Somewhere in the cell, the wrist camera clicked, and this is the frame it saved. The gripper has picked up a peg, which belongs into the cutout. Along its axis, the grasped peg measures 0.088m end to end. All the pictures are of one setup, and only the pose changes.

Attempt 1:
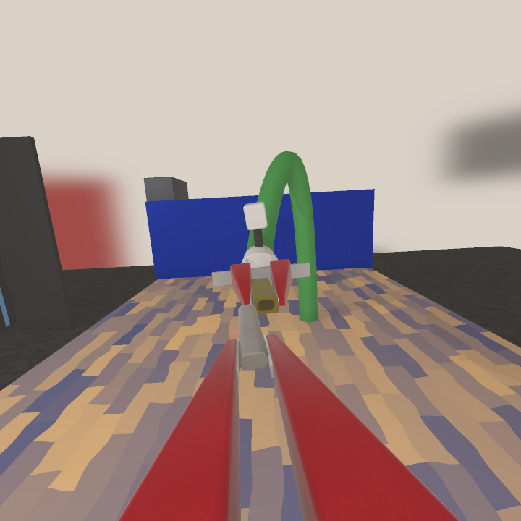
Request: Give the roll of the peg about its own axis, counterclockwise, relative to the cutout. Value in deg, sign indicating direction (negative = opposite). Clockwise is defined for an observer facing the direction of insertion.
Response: 0.0

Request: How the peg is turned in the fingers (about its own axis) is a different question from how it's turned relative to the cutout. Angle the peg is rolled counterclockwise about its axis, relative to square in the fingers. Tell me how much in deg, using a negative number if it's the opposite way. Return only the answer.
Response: 0.0

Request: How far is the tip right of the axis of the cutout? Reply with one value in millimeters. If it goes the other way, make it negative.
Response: -17

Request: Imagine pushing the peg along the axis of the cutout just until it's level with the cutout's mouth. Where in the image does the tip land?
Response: [247, 308]

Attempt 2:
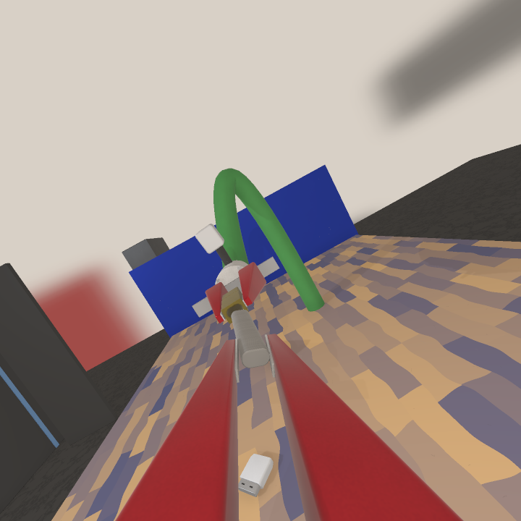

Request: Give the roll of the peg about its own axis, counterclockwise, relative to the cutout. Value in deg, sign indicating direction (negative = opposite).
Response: -25.0

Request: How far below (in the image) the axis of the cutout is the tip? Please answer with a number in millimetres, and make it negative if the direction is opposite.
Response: -1

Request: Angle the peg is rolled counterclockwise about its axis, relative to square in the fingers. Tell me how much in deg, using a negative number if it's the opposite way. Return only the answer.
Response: 0.2

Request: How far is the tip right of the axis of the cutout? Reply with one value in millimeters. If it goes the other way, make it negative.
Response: 4

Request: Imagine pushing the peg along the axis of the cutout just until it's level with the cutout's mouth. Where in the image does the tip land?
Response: [239, 310]

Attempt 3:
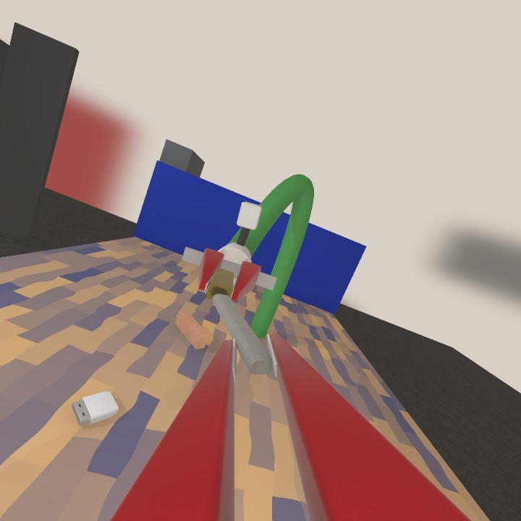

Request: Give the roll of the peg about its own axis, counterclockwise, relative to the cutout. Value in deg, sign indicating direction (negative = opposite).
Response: -0.5

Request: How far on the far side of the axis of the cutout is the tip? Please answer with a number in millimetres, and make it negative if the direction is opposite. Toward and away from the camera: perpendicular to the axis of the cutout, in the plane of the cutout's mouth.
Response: -1

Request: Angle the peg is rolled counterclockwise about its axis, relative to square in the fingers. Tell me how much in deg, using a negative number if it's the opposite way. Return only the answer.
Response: -26.8

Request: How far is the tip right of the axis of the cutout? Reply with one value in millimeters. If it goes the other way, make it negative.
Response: 3

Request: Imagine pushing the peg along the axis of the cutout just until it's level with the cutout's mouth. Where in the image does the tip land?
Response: [222, 293]

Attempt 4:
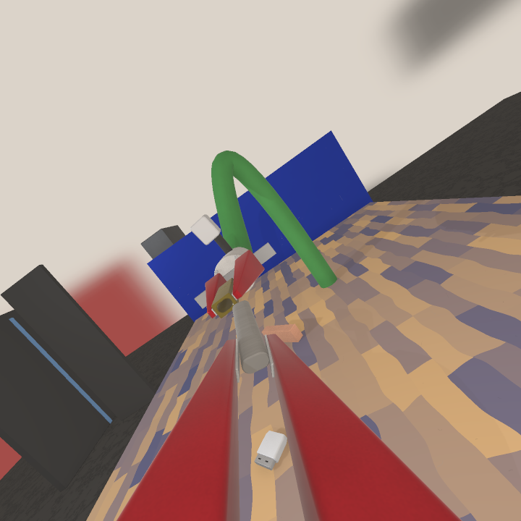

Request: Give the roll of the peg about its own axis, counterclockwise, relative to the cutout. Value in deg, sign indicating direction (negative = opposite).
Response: -15.5

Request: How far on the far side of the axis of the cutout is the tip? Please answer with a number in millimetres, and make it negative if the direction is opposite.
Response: -7

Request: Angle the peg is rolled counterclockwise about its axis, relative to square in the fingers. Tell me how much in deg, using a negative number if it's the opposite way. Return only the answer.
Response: 16.1

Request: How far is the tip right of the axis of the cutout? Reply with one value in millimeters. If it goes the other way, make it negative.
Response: 14

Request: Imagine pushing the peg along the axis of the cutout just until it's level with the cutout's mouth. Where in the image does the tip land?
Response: [241, 300]
